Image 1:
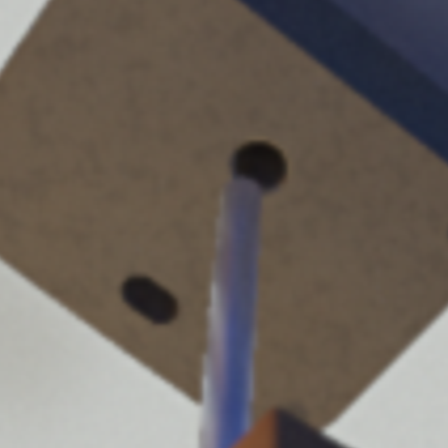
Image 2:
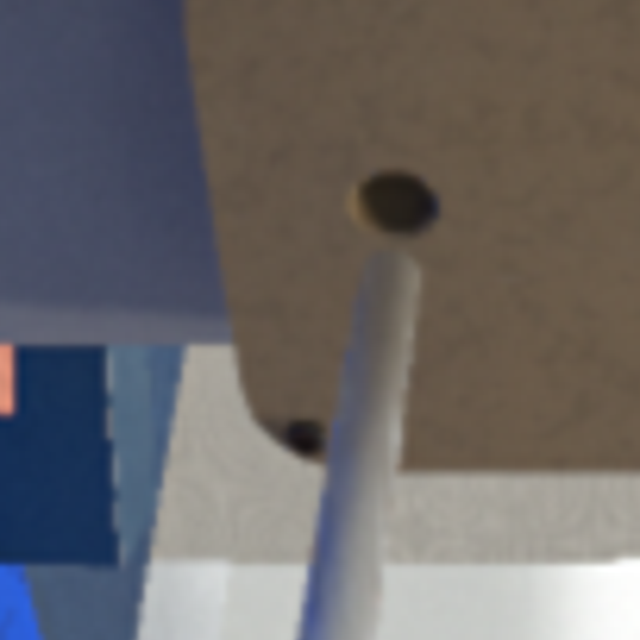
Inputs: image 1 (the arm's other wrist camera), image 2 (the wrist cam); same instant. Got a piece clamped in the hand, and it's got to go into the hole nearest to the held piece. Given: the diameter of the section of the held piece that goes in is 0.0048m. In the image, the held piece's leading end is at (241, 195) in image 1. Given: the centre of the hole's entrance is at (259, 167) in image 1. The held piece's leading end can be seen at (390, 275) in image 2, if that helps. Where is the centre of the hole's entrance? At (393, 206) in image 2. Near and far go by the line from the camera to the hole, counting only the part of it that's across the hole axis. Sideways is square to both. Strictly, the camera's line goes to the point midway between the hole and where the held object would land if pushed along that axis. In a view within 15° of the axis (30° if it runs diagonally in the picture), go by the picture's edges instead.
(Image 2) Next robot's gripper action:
Tilt the piece's rear end 11° away from the camera, pivoting on its leading end. Then slide it straight in.
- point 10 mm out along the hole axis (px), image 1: (243, 203)
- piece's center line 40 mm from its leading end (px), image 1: (225, 432)
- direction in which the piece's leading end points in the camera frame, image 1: [-0.08, -0.50, 0.86]
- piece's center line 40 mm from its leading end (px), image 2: (344, 586)
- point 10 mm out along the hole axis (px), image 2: (385, 285)
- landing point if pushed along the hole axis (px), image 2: (396, 211)
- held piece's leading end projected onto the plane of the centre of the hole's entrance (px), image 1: (255, 165)

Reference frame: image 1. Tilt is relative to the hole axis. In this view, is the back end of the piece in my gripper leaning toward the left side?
No

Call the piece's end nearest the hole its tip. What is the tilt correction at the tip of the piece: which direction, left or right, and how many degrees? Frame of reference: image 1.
Right, 11°
